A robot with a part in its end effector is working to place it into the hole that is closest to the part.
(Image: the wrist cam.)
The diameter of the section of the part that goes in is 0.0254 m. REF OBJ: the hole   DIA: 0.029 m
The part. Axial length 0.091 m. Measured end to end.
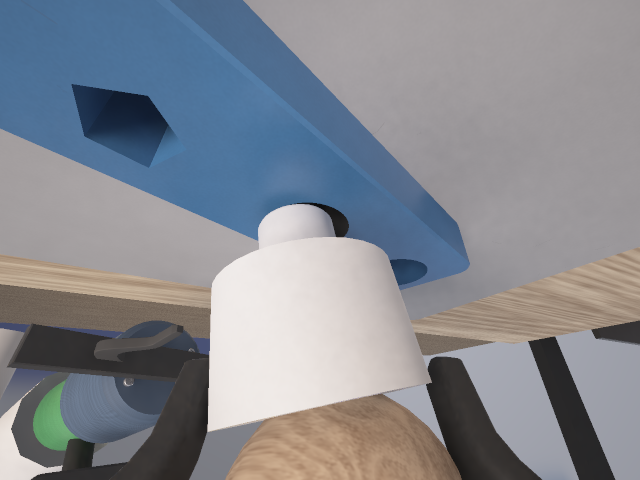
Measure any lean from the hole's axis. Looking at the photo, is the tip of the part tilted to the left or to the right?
To the left.

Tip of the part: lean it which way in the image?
Right

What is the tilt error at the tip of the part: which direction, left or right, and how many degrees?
Left, 10.2°

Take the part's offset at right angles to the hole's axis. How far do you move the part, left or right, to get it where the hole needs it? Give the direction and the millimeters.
5 mm right

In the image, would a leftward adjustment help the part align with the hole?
No

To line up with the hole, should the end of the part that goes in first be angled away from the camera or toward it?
toward

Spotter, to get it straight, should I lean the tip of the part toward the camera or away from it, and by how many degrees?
Toward the camera, 1.5°

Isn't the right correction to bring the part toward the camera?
No
